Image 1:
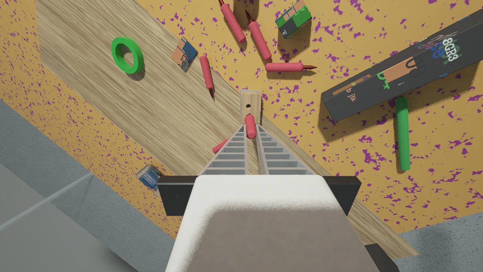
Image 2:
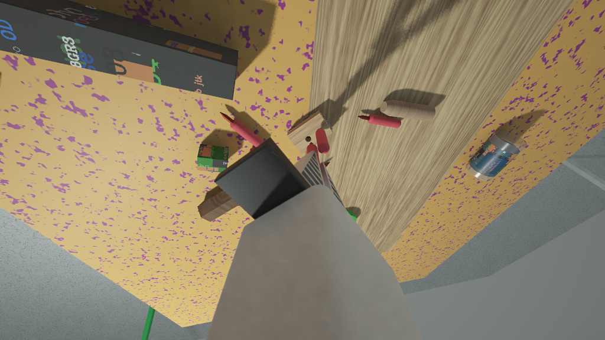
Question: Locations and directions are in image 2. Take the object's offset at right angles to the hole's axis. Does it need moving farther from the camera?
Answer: Yes.

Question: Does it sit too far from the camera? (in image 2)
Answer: No.

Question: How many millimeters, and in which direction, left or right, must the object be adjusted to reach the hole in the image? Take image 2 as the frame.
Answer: 2.1 mm, left

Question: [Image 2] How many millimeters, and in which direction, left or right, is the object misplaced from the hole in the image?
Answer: 2.1 mm, right
